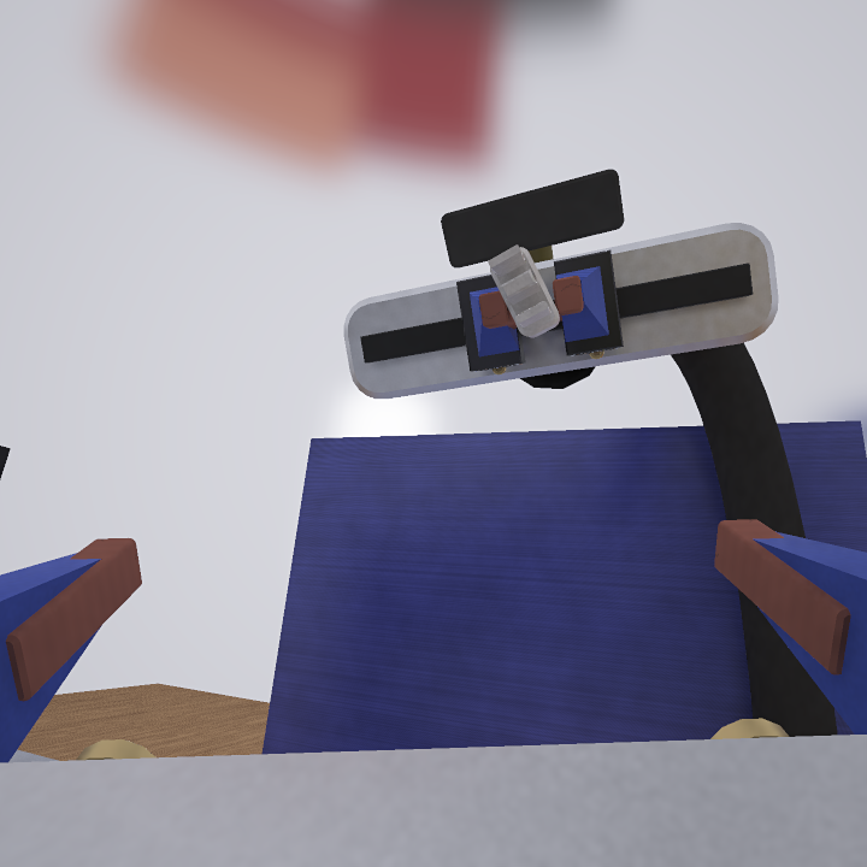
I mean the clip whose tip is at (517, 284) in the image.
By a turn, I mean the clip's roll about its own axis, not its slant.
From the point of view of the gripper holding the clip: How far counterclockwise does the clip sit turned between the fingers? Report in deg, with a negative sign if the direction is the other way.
-18
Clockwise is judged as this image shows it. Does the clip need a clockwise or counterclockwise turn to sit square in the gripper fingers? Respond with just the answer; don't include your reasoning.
clockwise
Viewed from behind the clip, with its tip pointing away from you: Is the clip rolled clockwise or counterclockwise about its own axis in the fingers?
clockwise
